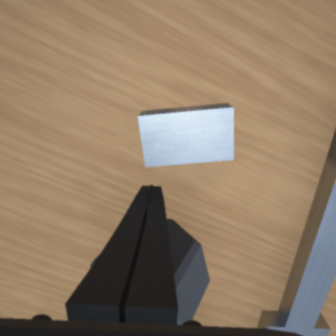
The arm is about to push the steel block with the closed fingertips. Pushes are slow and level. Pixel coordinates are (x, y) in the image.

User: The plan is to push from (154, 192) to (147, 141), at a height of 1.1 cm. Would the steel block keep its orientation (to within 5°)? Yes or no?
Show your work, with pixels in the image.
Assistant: In the image, it goes mostly up.
The center of mass is at (186, 134).
The push's line passes left of the center of mass.
Pushing up, left of the center of mass, turns it clockwise.
Answer: No
